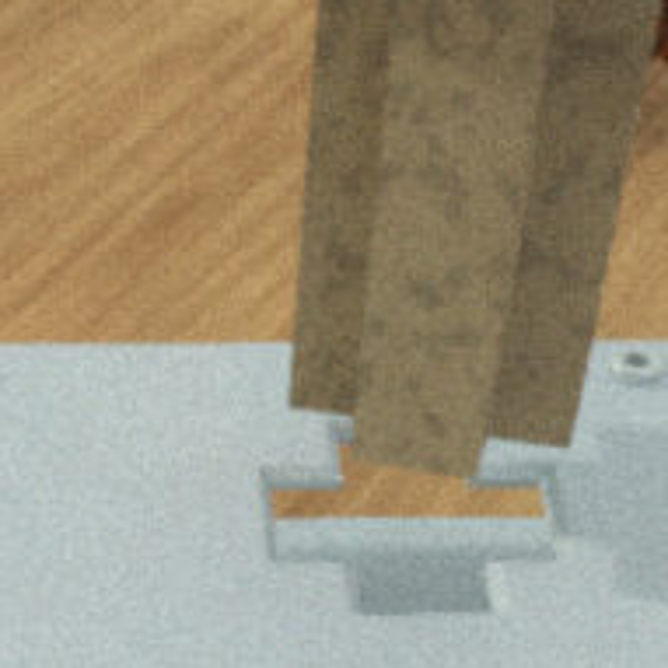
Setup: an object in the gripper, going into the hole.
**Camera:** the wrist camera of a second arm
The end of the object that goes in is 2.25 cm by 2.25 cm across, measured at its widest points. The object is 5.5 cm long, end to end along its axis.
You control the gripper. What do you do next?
Tilt the object's top 5.7 degrees toward the camera, pivoting on its tip. Turn it 17.3 degrees counterclockwise, as seen from its top. Move the object 0.2 cm toward the camera. Then push it straight in.
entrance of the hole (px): (413, 511)
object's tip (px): (436, 398)
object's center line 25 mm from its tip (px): (479, 86)
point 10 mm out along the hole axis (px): (429, 414)
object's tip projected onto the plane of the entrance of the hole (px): (420, 498)
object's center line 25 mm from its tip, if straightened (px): (485, 102)
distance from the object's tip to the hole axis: 0.2 cm
